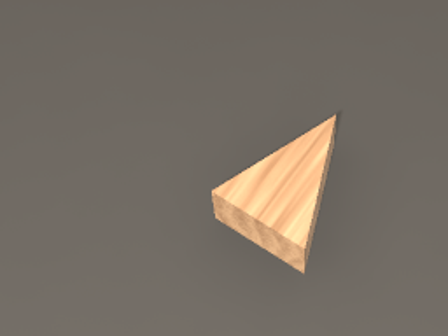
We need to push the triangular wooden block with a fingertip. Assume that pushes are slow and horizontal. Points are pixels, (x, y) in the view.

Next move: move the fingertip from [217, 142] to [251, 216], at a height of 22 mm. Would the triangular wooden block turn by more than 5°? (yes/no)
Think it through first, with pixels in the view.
In the view, it goes mostly down.
The center of mass is at [284, 196]. Projected to the push's height, it's at [284, 187].
The push's line passes left of the center of mass.
Pushing down, left of the center of mass, turns it counterclockwise.
Answer: yes
